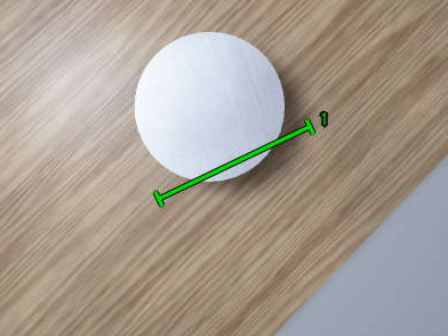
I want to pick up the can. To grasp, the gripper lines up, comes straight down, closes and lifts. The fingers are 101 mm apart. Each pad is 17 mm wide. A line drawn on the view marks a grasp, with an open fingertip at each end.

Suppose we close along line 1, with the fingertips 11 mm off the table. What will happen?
It slips out as the fingers close.
